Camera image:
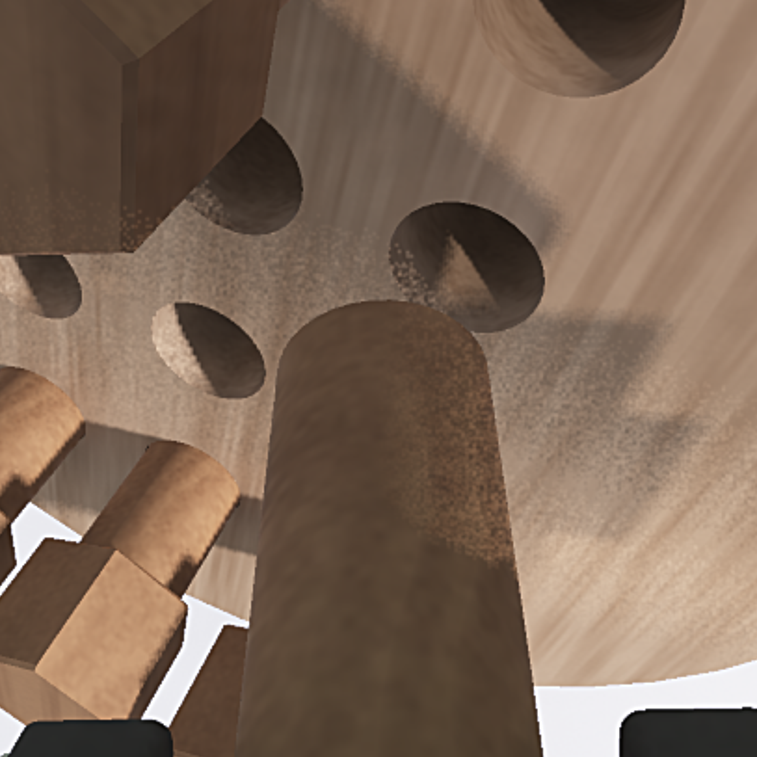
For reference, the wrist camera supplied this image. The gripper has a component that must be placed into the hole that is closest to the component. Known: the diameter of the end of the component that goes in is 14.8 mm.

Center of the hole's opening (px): [464, 270]
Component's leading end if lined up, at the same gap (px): [387, 430]
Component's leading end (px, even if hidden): [382, 362]
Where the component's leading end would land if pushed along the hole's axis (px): [465, 204]

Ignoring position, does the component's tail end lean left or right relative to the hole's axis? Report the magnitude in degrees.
Right, 20°

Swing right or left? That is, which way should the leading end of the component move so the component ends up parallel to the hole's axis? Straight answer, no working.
Right
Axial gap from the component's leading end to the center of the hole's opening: 20.9 mm
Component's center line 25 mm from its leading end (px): [387, 699]
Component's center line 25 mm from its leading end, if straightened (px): [216, 675]
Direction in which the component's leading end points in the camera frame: [-0.01, -0.66, 0.76]
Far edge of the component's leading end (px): [361, 411]
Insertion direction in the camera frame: [0.35, -0.63, 0.69]

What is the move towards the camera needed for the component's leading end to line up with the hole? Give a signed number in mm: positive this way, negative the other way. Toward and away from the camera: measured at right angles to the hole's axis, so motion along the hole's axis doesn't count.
-6.9

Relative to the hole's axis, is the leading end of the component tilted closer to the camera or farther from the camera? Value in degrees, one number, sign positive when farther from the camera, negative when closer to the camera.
8
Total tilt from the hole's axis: 21°
